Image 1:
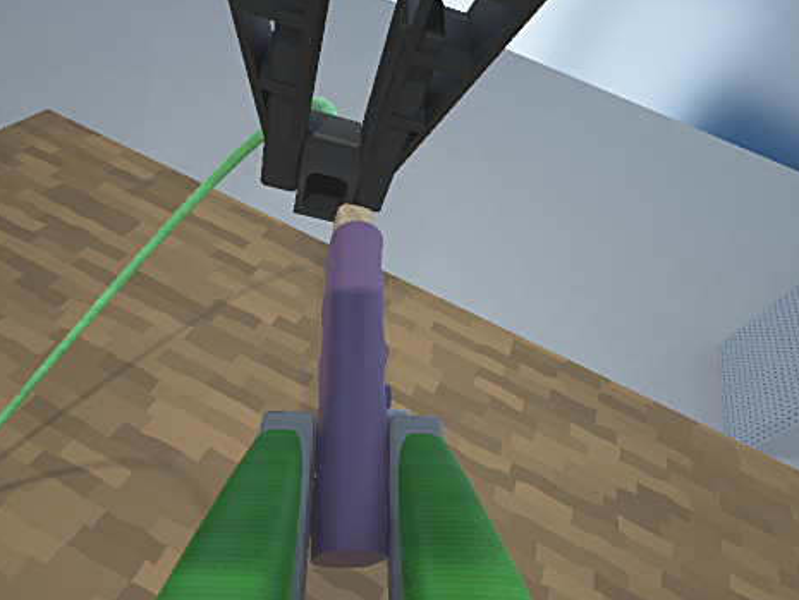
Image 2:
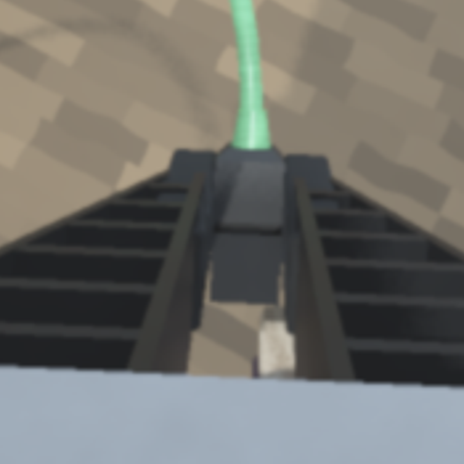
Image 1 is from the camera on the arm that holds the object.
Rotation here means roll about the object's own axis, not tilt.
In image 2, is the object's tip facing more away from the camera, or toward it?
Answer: Toward

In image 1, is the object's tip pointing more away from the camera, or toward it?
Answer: Away

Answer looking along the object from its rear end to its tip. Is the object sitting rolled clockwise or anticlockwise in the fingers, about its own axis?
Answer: Clockwise

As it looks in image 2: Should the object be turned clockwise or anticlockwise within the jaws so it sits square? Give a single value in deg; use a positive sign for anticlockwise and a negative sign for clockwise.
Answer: -14

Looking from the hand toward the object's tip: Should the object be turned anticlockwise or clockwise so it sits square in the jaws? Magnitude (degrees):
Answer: 14° anticlockwise
